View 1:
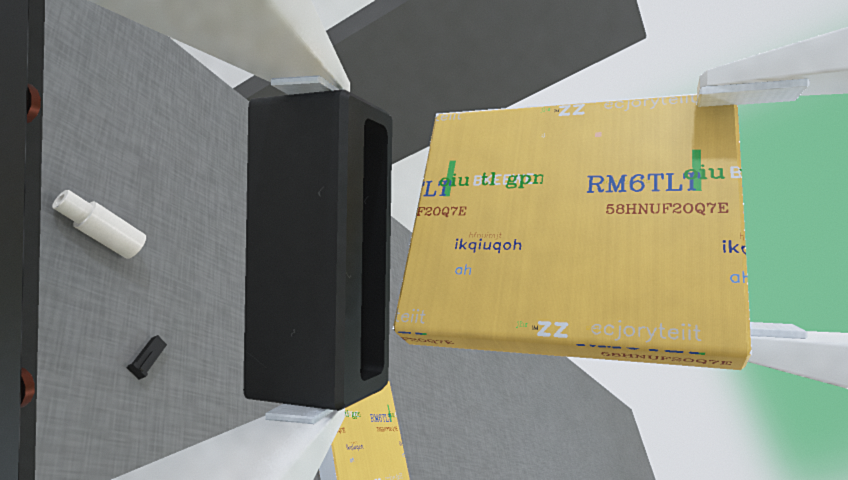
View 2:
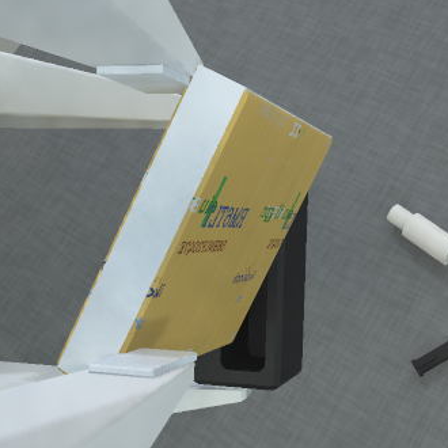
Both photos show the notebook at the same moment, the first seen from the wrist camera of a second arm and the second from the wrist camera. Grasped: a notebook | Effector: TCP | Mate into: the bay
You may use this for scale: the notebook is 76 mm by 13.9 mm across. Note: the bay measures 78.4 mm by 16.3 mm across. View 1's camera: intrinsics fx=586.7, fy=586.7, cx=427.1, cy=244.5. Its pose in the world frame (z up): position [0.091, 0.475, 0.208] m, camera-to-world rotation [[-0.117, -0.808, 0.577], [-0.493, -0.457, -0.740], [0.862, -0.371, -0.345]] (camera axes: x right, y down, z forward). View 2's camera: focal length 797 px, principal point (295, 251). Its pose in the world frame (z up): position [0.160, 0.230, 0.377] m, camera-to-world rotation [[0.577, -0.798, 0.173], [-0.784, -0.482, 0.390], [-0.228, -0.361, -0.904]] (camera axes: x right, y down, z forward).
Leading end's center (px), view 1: (422, 222)
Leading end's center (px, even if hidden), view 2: (264, 234)
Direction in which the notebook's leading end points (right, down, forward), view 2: [0.25, -0.02, 0.97]
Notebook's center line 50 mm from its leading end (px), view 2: (210, 234)
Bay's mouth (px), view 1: (374, 249)
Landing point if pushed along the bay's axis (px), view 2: (274, 234)
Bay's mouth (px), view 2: (245, 258)
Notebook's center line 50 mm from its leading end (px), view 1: (585, 222)
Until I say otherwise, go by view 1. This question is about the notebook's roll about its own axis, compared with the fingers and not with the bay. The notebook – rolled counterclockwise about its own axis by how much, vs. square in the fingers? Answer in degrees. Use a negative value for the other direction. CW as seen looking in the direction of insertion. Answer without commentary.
-25.3
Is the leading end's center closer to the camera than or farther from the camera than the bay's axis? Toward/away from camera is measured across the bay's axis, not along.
Farther
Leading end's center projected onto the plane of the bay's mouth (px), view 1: (388, 222)
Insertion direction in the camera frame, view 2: [0.25, -0.02, 0.97]
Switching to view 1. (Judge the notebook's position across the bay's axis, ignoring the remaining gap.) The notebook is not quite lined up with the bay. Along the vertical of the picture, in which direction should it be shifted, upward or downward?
Downward
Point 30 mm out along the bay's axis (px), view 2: (215, 260)
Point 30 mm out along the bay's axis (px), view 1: (468, 250)
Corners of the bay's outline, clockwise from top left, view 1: (364, 116), (388, 127), (384, 372), (360, 383)
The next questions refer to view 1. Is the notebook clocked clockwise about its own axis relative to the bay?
Yes
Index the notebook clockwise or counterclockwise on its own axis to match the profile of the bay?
Counterclockwise
